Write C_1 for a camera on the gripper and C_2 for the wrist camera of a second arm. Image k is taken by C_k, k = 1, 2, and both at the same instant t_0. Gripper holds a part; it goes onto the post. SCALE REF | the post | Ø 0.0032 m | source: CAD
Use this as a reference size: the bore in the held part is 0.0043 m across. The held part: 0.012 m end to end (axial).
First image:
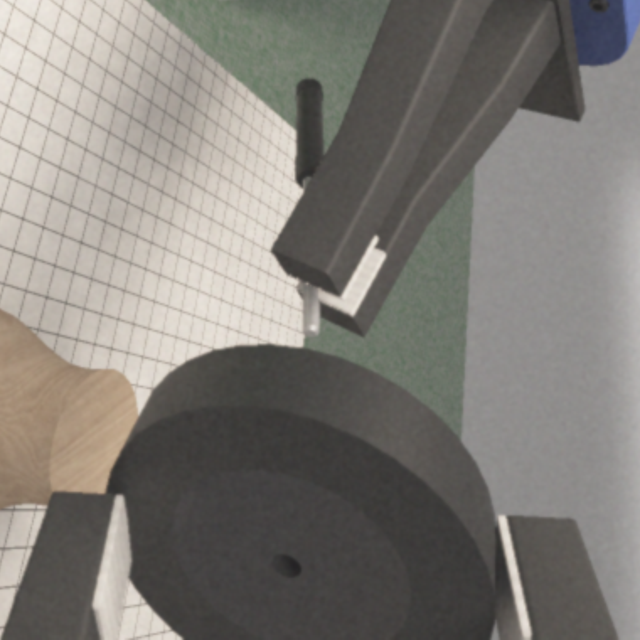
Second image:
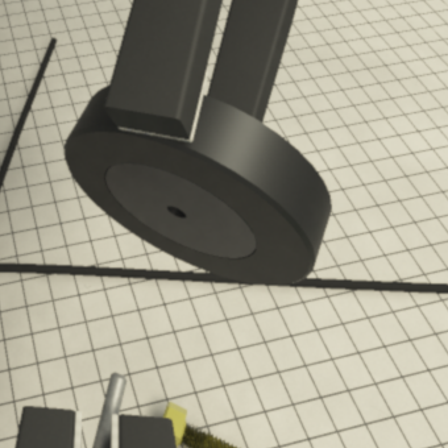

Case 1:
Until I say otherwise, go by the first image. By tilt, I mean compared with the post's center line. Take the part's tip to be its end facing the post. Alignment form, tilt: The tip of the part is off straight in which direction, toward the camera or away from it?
The tip is off straight by 7° away from the camera.
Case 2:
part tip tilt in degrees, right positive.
12
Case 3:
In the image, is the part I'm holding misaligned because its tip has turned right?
Yes
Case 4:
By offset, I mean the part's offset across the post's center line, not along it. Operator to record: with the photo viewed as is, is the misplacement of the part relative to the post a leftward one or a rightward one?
Leftward
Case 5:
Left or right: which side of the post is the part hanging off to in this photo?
left
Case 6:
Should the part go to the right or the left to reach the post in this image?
The right
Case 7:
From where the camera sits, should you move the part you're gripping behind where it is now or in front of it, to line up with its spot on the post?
Behind
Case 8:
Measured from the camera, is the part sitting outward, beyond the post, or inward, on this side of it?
Inward
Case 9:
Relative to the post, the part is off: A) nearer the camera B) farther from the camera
A
